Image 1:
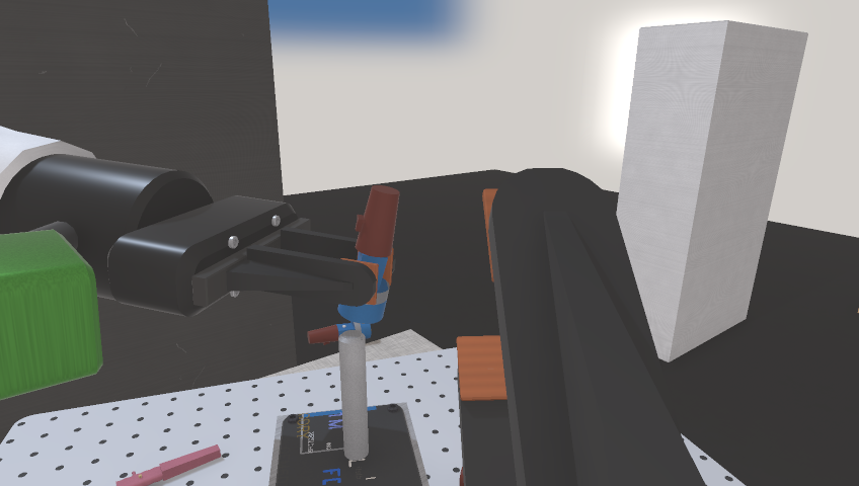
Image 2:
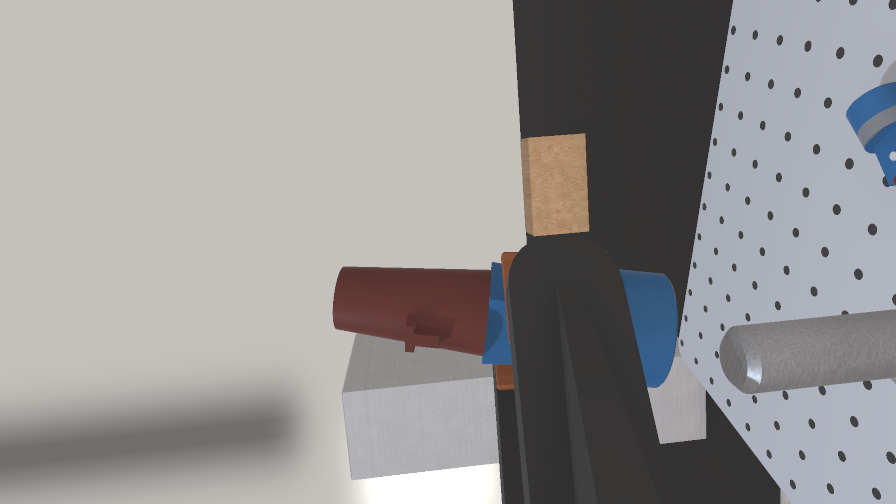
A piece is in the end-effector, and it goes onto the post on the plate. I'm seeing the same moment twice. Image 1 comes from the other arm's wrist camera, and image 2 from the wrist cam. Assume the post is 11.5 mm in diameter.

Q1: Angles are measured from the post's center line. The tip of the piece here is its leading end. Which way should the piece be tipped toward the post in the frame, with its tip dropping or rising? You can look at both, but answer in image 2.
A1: rising
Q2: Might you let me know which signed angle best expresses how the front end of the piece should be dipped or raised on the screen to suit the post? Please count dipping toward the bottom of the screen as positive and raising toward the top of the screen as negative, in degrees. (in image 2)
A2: -11.9°
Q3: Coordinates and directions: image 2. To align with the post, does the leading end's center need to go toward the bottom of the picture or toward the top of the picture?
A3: Down
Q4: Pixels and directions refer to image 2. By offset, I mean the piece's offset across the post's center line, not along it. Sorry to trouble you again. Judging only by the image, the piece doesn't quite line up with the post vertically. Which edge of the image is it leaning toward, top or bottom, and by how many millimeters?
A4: Top, 6 mm
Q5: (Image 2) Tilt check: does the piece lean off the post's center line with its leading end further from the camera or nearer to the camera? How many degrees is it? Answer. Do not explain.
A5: 4.6 degrees nearer
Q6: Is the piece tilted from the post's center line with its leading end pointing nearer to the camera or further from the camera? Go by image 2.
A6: Nearer
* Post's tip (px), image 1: (351, 334)
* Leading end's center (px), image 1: (360, 312)
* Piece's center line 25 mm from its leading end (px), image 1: (371, 258)
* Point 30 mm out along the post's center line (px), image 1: (348, 269)
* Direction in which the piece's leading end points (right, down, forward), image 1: [-0.22, 0.91, 0.35]
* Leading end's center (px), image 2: (658, 330)
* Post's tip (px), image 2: (732, 360)
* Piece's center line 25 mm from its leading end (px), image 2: (510, 315)
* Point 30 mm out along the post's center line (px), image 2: (560, 379)
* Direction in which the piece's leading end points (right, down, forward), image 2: [0.99, 0.10, -0.05]
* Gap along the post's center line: 12 mm
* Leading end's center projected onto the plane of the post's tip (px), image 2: (728, 323)
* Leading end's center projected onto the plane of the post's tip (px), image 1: (361, 338)
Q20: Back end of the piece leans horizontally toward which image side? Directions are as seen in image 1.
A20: Right
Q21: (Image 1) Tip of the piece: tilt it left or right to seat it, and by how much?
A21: Right by 11.9°
